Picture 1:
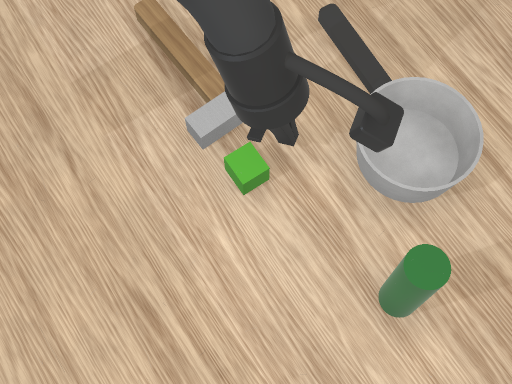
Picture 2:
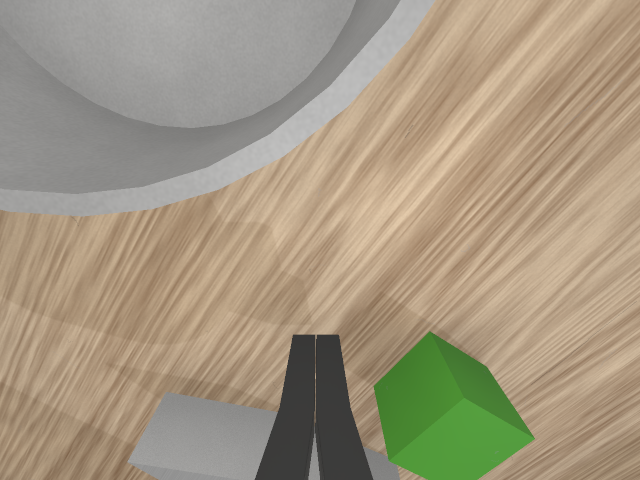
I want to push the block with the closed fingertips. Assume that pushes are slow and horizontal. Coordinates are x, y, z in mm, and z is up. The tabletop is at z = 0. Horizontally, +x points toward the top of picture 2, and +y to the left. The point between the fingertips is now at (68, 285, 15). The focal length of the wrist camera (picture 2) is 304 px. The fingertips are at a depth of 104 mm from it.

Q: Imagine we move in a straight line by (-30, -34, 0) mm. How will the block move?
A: It slides, and turns counterclockwise by about 40° (seen from above).

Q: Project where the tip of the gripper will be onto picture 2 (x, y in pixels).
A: (406, 411)

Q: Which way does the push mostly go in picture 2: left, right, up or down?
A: right
